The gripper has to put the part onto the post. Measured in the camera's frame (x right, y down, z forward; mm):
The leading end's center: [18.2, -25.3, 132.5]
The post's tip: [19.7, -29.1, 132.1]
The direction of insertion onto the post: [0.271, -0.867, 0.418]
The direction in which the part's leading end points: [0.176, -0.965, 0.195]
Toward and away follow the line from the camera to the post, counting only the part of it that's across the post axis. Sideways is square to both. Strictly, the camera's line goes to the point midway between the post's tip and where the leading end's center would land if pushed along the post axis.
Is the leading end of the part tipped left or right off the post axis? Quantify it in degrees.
Left, 6 degrees

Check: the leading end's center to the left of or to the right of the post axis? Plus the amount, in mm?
Left, 0.5 mm

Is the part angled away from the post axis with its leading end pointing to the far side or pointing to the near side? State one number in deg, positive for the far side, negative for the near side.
-14

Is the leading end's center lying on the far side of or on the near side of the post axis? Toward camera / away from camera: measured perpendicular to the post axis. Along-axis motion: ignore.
Far side
